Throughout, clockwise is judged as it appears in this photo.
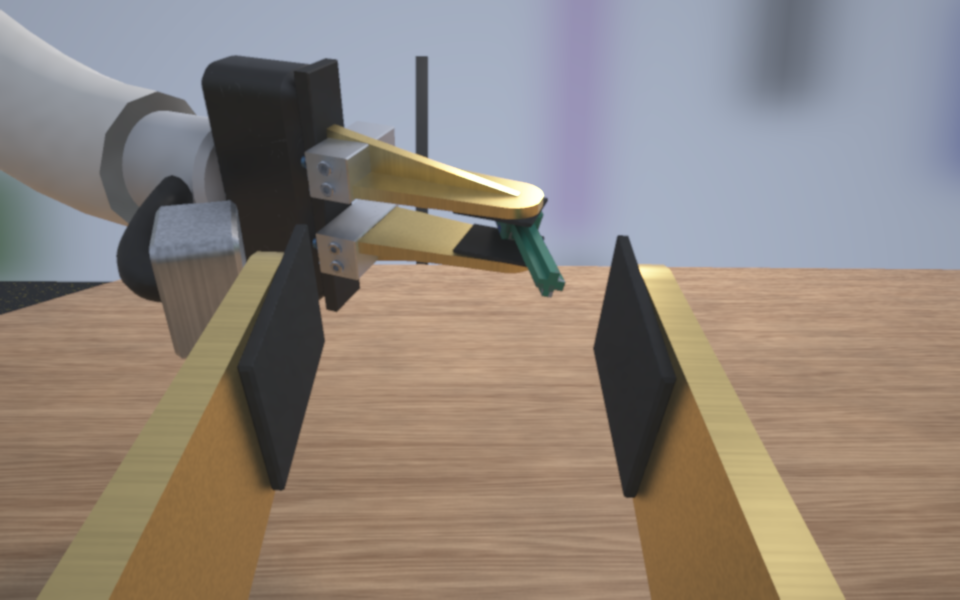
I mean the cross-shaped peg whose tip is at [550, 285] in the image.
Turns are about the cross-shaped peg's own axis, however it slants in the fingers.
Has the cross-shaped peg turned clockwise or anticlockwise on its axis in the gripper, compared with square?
clockwise
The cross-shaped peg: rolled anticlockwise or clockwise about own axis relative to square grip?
clockwise
